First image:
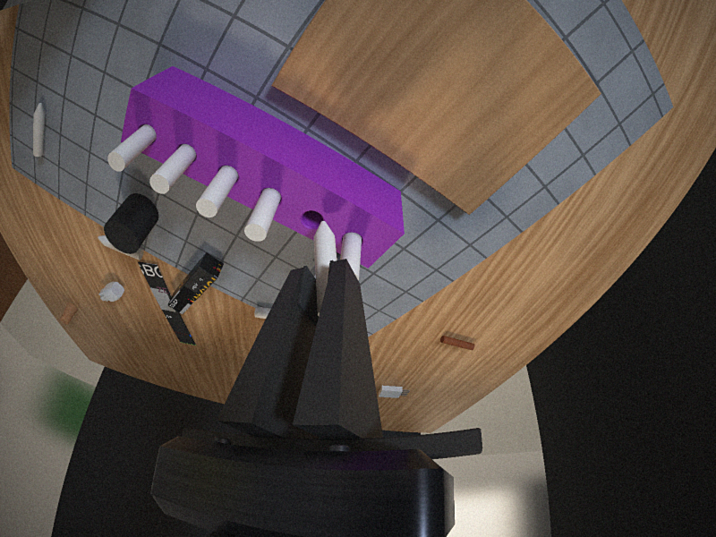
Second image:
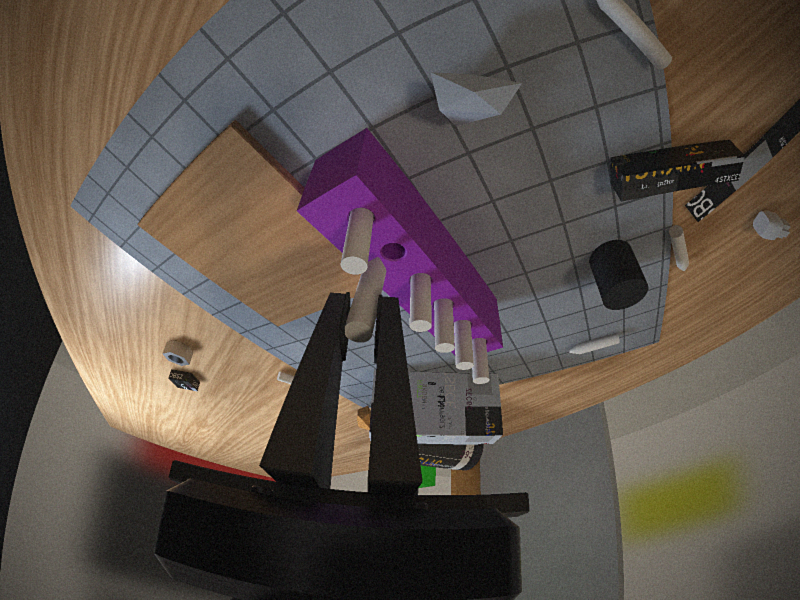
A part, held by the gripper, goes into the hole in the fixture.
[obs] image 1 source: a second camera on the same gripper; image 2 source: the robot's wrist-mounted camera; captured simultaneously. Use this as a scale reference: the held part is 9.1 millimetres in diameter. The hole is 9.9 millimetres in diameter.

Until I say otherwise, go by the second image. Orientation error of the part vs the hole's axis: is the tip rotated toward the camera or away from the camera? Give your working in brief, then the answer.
Tip at [377, 259]
30 mm back along its center line: [365, 305]
If it were straight, that would be at [371, 321]
The difference has a component of 12.8 px toward the camera
At about 1.59 px/mm, that's 12.8 / 1.59 = 8.1 mm
Its tail end leans asin(8.1 / 30) = 16° that way, so its tip points away from the camera
Answer: Away
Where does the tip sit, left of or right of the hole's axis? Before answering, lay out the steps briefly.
Tip at [377, 259], hole at [393, 252]
Gap along the axis ≈ 4.4 mm
Pushed straight in, it lands at [378, 251]
Its miss has a component of 15.1 px left
Scale that way ≈ 2.42 px/mm
Offset = 15.1 / 2.42 = 6.2 mm
Answer: Left
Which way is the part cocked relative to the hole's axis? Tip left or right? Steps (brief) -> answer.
Tip at [377, 259]
30 mm back along its center line: [365, 305]
If it were straight, that would be at [371, 321]
The difference has a component of 7.1 px left
At about 2.87 px/mm, that's 7.1 / 2.87 = 2.5 mm
Its tail end leans asin(2.5 / 30) = 5° that way, so its tip points right
Answer: Right
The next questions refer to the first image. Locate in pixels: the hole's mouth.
[312, 220]
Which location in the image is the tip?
[323, 222]
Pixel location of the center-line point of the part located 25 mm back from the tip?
[326, 271]
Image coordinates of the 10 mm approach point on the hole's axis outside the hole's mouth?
[308, 234]
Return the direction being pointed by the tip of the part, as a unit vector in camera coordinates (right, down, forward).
[-0.10, -0.85, 0.52]
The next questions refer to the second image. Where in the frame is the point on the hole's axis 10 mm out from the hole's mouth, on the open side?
[392, 270]
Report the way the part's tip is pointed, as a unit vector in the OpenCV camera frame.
[0.11, -0.59, 0.80]
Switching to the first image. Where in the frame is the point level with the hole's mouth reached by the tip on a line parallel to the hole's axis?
[324, 216]
